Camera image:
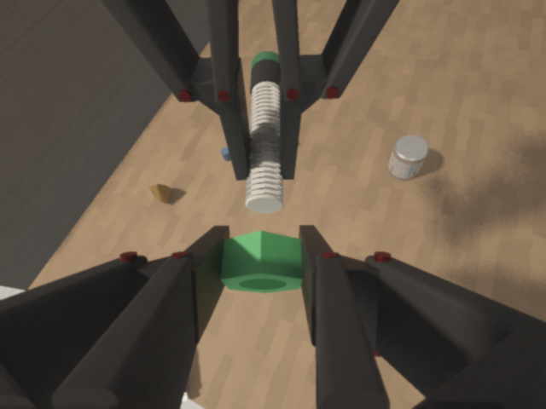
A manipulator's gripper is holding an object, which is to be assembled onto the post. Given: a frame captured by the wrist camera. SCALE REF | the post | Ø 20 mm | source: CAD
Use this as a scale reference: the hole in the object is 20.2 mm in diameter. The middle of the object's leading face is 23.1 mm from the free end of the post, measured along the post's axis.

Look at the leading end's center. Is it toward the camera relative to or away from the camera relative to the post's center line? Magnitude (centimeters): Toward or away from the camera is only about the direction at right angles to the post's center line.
Toward, 0.6 cm

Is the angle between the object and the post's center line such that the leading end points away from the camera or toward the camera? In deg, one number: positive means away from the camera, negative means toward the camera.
2

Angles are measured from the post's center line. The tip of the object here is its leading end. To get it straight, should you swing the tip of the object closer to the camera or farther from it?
closer
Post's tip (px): (264, 206)
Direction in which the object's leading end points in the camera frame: [0.00, -0.88, 0.48]
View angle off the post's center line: 64°
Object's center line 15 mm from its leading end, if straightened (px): (262, 280)
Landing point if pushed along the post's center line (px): (264, 200)
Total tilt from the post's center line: 2°
